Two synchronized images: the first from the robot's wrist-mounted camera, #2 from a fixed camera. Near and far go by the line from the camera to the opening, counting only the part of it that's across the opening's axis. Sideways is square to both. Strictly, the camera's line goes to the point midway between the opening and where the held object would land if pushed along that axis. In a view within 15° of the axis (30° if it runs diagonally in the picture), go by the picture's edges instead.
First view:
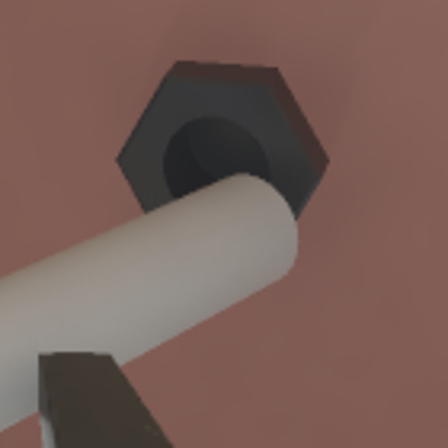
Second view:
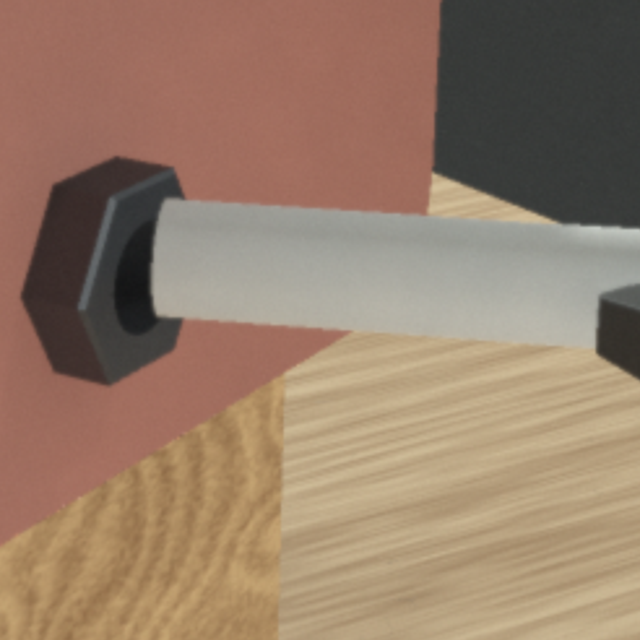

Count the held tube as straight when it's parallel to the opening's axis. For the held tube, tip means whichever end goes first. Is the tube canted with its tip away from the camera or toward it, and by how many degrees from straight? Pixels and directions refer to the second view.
Tip toward the camera, 20°
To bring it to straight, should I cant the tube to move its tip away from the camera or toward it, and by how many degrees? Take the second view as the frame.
Tip away from the camera, 20°
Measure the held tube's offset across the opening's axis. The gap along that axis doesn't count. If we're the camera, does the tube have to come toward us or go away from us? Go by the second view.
away from us
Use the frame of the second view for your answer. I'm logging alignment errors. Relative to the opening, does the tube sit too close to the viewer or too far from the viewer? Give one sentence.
It sits too close to the viewer.
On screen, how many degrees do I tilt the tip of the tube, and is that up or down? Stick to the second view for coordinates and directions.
8°, up
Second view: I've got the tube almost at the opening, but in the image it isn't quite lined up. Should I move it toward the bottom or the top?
bottom
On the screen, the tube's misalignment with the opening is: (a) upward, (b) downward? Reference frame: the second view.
(a) upward
